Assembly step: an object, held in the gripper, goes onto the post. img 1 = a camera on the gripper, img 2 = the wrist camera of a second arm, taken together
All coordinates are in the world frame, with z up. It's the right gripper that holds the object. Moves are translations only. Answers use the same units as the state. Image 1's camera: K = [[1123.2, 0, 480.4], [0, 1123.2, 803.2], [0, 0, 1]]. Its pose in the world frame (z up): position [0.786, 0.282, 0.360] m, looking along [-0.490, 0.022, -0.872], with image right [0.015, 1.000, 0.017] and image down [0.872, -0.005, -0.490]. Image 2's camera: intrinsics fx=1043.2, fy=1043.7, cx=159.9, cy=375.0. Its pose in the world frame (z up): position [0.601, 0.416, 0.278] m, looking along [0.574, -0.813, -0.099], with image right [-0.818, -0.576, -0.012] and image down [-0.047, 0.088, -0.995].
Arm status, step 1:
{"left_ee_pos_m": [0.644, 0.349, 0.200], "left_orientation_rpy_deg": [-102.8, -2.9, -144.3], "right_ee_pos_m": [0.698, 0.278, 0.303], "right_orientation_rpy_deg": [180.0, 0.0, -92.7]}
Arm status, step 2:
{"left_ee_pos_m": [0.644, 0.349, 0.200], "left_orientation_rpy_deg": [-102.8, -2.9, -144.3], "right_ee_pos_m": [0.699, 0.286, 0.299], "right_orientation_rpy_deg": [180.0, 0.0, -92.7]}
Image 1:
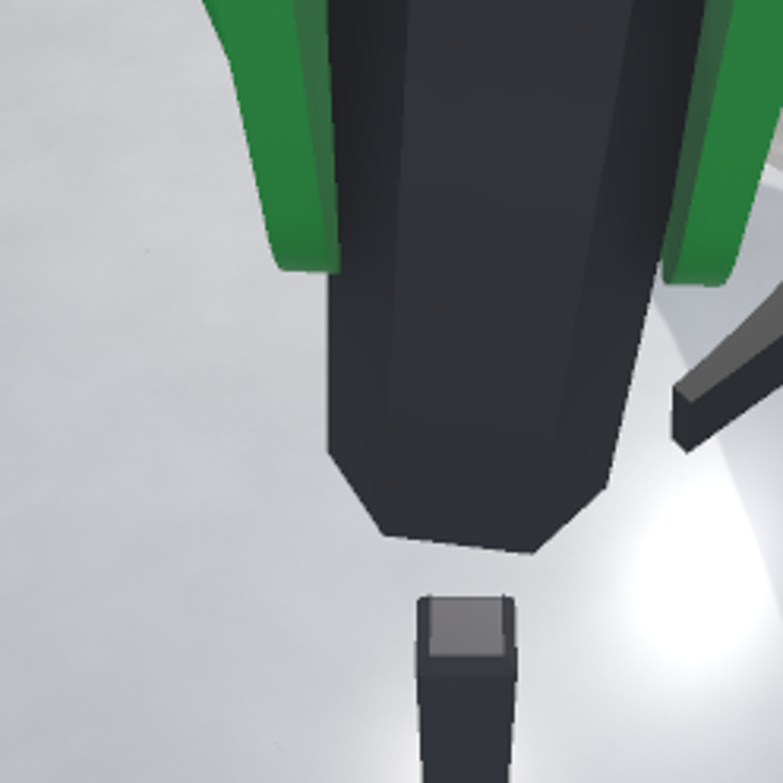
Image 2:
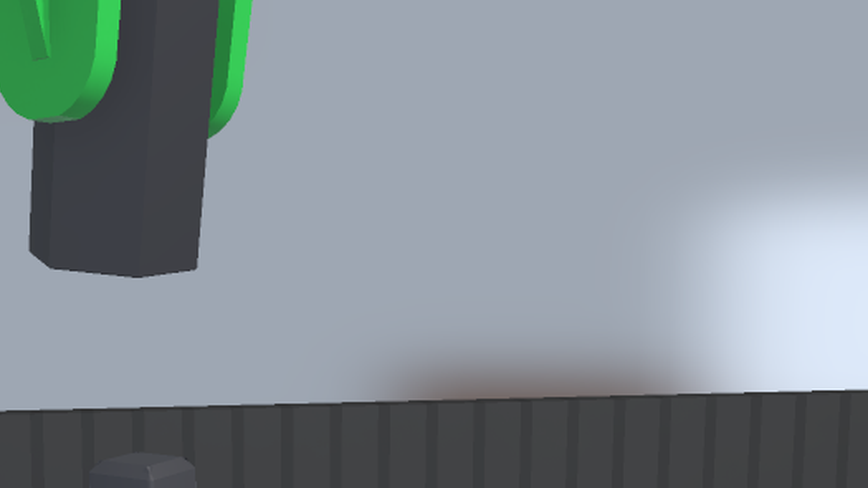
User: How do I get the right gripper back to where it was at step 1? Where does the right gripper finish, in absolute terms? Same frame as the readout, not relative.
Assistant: [0.698, 0.278, 0.303]
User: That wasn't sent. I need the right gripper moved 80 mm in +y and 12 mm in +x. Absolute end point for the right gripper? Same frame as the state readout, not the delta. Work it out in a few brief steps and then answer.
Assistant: Now at [0.699, 0.286, 0.299]
Move by [0.012, 0.080, 0.000]
x: 0.699 + 0.012 = 0.711
y: 0.286 + 0.080 = 0.366
z: 0.299 + 0.000 = 0.299
So: [0.711, 0.366, 0.299]
